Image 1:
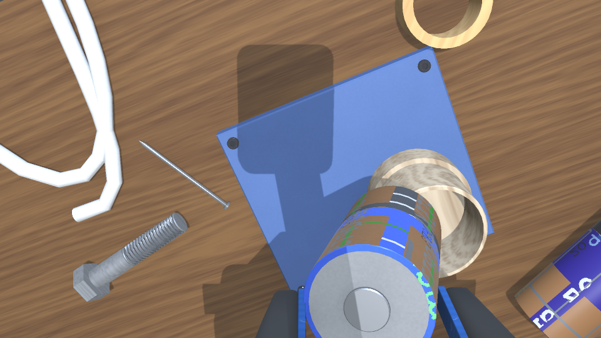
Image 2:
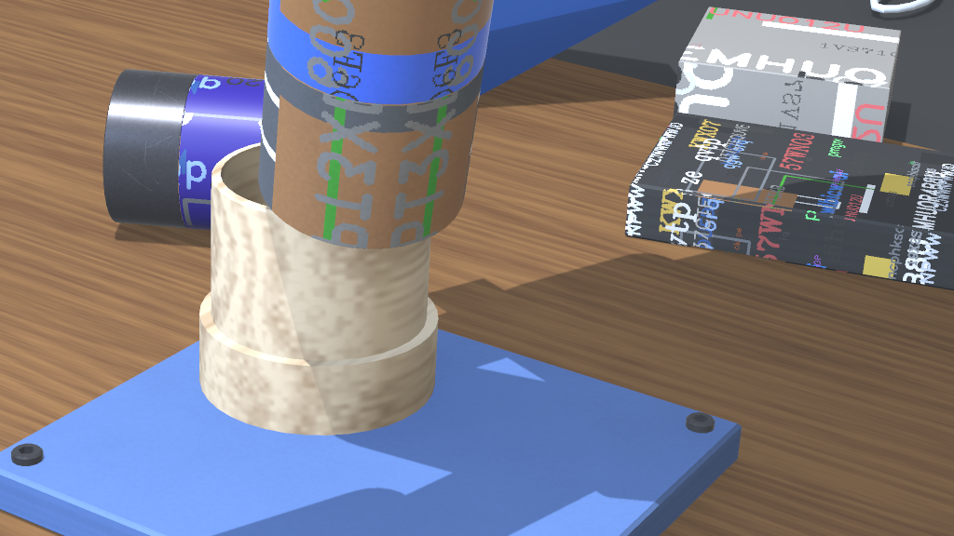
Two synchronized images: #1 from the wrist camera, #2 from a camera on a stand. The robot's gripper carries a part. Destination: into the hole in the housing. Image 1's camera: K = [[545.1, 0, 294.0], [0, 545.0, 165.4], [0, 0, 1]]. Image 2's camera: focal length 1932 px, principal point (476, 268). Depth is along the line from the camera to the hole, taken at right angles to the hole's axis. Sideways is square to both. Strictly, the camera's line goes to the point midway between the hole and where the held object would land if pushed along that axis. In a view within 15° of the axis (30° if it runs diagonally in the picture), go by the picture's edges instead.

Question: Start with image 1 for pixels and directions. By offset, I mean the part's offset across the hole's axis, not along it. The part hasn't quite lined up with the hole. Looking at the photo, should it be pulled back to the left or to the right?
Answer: It should be pulled back to the right.

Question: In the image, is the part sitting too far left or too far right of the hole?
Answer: Left

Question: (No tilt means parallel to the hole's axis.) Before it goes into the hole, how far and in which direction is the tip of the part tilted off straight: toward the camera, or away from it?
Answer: 12° away from the camera

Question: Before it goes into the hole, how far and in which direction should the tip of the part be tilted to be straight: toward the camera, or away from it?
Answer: 12° toward the camera

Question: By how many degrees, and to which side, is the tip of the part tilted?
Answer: 11° to the right

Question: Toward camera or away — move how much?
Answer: 10 mm away from the camera.

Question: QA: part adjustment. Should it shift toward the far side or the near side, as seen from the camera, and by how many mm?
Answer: Far side, 10 mm
